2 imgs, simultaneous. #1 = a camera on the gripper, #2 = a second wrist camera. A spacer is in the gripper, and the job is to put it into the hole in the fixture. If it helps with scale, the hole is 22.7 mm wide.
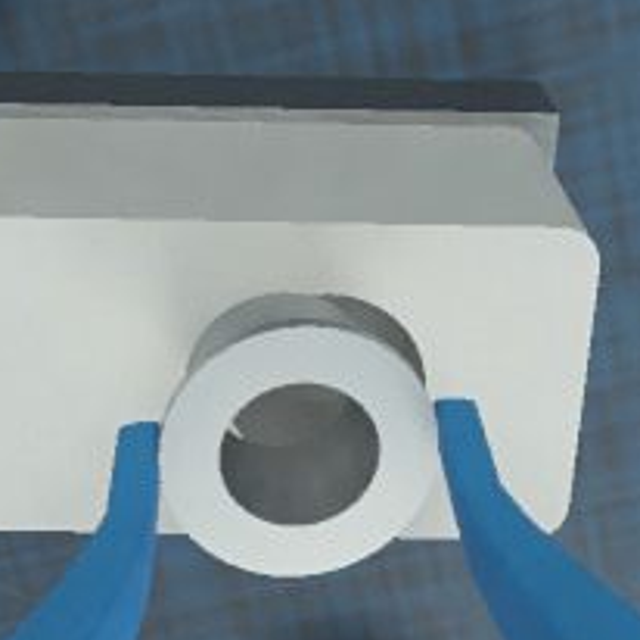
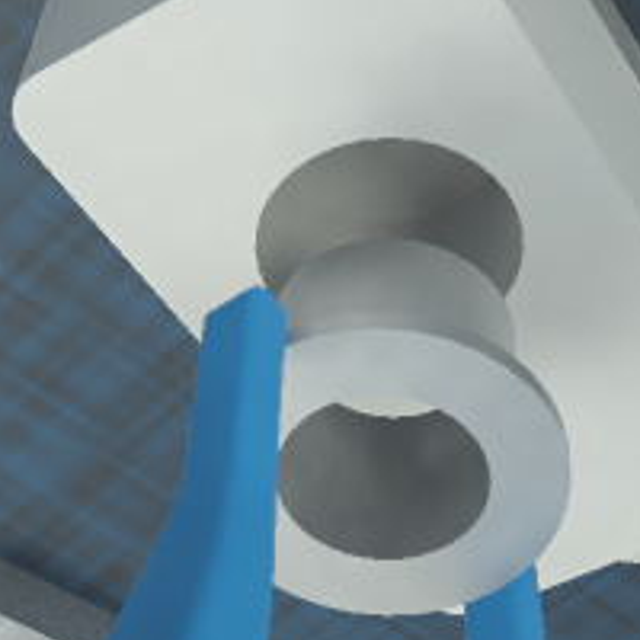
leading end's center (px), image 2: [391, 341]
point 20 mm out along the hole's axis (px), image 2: [392, 415]
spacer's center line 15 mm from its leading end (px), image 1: [297, 445]
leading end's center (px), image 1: [279, 380]
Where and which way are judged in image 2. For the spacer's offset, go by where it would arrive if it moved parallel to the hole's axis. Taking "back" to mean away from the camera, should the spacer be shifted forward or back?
forward
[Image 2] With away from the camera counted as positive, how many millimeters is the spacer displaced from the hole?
6.1 mm
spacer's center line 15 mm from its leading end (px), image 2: [383, 461]
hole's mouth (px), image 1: [324, 386]
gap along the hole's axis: 4.8 mm
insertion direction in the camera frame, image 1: [0.01, -0.43, 0.90]
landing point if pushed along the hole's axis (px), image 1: [278, 361]
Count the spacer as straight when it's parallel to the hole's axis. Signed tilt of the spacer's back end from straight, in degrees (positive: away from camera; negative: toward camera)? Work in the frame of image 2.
-4°
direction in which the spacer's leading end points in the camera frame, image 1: [-0.08, -0.42, 0.90]
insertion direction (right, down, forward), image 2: [0.01, -0.57, 0.82]
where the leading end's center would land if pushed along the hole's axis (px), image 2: [390, 305]
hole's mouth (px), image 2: [389, 249]
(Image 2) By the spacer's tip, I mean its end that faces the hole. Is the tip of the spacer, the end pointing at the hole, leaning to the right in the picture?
Yes
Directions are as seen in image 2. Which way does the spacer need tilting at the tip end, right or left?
Left
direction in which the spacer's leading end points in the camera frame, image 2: [0.06, -0.51, 0.86]
